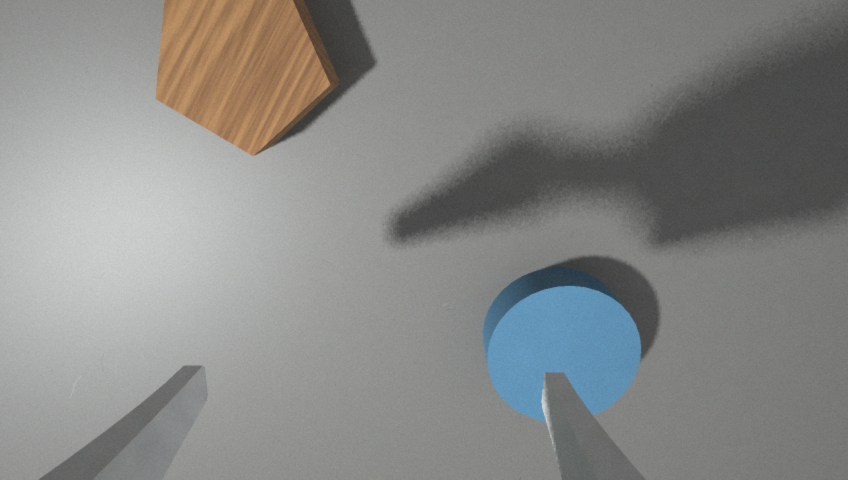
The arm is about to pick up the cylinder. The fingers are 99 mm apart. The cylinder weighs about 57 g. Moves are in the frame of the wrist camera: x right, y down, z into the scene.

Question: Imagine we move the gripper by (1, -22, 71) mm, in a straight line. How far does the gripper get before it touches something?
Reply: About 61 mm
